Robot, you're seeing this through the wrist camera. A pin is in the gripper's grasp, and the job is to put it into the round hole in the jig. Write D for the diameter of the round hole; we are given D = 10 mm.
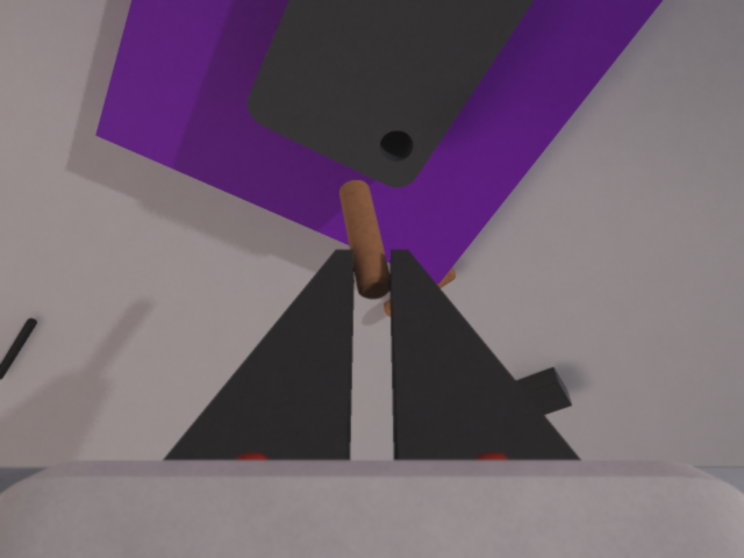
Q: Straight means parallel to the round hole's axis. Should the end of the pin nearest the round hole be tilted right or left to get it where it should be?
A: right

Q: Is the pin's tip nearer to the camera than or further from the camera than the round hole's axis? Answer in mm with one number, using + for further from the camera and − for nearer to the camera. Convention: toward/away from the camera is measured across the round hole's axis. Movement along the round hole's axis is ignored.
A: -0.6

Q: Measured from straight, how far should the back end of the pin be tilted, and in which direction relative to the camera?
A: 12°, toward the camera

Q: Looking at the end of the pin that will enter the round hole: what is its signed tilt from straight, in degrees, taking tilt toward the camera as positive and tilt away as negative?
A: 12°

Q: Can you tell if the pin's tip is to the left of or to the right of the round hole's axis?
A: left

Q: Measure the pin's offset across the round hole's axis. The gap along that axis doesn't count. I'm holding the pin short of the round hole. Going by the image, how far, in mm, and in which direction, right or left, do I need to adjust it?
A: 12.0 mm, right

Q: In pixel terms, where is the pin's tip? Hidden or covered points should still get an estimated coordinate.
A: (354, 189)

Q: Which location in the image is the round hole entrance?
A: (396, 146)

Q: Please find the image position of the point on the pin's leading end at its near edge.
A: (353, 180)

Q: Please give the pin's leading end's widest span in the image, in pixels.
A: 24

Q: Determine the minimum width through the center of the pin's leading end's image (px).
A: 18

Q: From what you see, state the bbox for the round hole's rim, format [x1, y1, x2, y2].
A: [379, 130, 413, 161]

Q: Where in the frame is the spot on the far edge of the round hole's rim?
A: (396, 161)

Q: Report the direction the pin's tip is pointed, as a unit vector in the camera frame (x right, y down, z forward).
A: [-0.16, -0.77, 0.62]

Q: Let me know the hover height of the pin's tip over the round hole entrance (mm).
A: 25.7

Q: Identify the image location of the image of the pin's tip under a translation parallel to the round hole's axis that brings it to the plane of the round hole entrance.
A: (356, 145)
